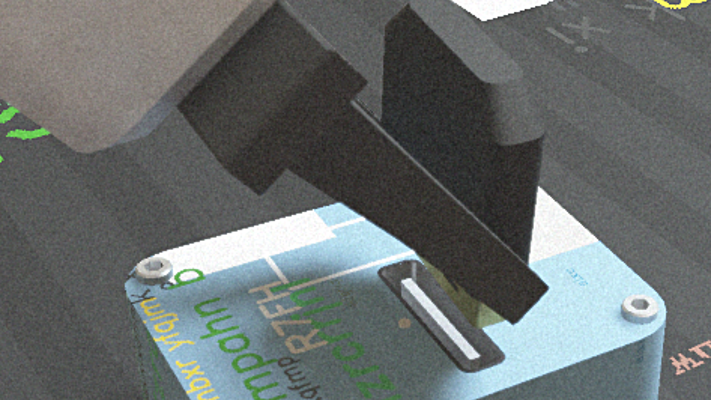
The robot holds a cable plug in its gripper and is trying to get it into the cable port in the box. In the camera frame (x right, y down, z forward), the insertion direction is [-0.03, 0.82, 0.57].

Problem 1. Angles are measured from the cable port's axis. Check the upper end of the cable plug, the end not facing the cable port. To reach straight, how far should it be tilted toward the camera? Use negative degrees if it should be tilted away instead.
-4°
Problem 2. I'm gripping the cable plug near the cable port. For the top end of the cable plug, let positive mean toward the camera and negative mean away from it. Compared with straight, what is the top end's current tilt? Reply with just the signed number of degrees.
4
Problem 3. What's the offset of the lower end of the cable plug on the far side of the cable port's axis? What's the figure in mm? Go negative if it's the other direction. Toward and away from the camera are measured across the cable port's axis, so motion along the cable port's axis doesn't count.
1
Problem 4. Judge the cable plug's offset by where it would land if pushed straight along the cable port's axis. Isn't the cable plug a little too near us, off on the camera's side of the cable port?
No
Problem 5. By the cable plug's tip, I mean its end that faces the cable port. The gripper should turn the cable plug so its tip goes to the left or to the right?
So the tip goes to the right.
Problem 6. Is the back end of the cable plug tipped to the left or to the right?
right
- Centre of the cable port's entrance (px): (439,313)
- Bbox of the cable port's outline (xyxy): [379, 260, 504, 372]
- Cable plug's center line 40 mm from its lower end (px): (464,37)
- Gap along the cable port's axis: 8 mm
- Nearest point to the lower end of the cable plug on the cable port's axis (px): (438,271)
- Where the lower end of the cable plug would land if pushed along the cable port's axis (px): (446,310)
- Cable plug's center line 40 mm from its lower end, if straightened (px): (444,27)
